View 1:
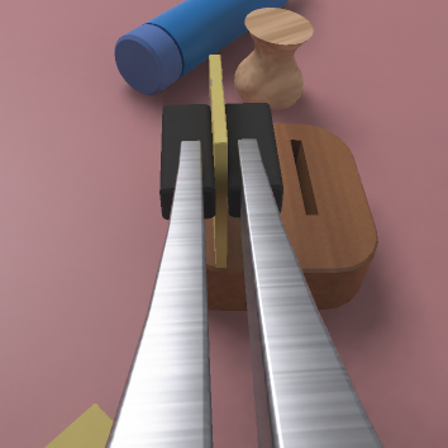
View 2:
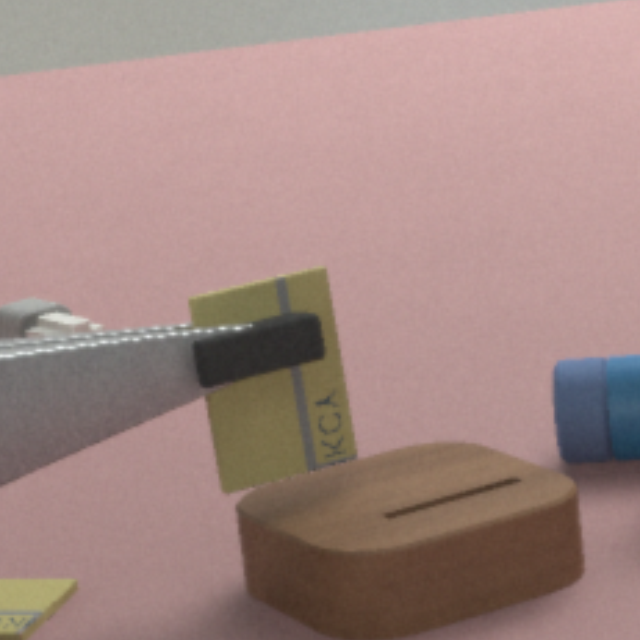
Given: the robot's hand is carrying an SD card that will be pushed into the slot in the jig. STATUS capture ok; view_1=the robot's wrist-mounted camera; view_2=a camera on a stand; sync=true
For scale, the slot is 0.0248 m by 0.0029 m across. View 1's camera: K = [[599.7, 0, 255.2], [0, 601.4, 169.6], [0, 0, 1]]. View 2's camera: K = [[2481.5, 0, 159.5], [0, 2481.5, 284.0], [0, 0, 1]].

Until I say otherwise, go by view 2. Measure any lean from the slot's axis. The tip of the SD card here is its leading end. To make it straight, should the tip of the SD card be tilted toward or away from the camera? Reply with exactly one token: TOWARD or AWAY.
AWAY

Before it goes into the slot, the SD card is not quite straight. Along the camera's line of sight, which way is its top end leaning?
Away from the camera

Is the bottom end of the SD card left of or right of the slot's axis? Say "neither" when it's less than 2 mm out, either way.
Left

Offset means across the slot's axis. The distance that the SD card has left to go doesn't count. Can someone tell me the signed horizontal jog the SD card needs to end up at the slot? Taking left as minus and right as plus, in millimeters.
+25.0 mm

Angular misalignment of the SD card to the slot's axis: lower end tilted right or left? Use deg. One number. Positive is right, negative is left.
+3

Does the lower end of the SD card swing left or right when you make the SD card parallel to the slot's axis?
Left

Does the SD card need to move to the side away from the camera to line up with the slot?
No

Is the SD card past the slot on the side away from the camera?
Yes
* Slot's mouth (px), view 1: [303, 175]
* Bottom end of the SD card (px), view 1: [218, 220]
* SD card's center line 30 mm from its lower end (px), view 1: [217, 104]
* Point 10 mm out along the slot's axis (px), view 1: [311, 143]
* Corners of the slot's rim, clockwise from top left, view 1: [290, 139], [301, 140], [318, 215], [306, 214]
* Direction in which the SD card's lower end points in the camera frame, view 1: [-0.04, 0.71, 0.70]
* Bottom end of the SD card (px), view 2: [290, 475]
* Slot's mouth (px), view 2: [452, 497]
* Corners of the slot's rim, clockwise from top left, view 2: [379, 515], [513, 477], [523, 481], [389, 519]
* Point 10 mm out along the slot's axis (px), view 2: [445, 436]
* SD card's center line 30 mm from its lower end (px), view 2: [259, 294]
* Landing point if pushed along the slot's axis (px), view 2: [293, 494]
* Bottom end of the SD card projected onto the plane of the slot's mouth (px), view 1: [217, 230]
